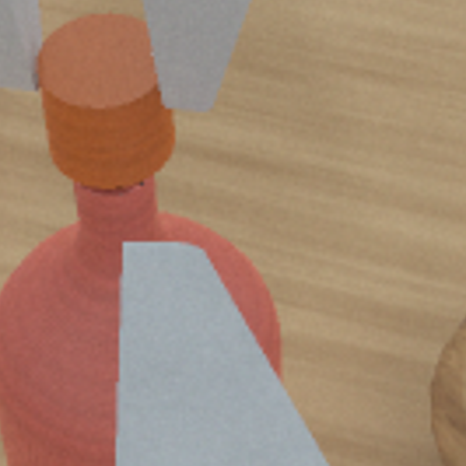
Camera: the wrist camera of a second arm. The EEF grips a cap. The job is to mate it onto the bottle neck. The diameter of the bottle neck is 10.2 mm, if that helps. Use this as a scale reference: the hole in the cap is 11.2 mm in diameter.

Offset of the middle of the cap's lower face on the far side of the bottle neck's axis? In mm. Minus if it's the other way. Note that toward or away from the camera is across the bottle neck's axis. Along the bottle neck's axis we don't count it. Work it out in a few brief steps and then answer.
Bottom at [112, 142], bottle neck at [111, 164]
Gap along the axis ≈ 4.2 mm
Pushed straight on, it lands at [114, 165]
Its miss has a component of 1.2 px towards the camera
Scale that way ≈ 6.06 px/mm
Offset = 1.2 / 6.06 = 0.2 mm
Answer: -0.2
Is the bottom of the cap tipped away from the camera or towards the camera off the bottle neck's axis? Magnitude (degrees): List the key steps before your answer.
If it were straight, the cap would be seen about 42° from end-on
It's seen about 42° from end-on
Its top leans 42 - 42 = 0°
Answer: 0°
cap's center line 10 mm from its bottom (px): [105, 85]
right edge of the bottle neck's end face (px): [152, 159]
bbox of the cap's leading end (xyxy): [49, 96, 175, 190]
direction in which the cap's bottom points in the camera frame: [0.05, 0.67, 0.74]
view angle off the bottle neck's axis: 42°
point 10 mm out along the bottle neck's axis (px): [105, 108]
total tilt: 0°
